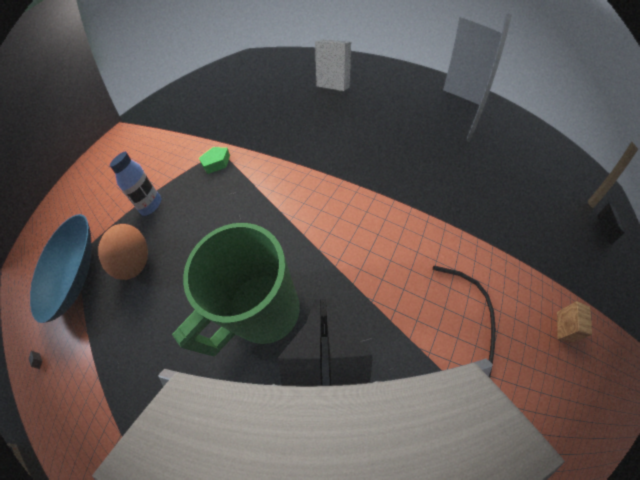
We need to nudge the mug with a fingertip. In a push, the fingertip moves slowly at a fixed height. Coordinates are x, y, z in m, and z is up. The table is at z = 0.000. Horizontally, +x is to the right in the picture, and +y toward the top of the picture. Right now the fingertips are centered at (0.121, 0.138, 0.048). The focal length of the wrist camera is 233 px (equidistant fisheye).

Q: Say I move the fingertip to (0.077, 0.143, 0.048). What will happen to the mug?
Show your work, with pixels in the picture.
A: The push goes from (323, 308) to (262, 300).
In the picture, it goes mostly left.
The center of mass is at (246, 300). Projected to the push's height, it's at (242, 295).
The push's line passes through the center of mass.
Pushing left, through the center of mass, slides it with almost no turn.
Answer: It slides along with almost no turn.
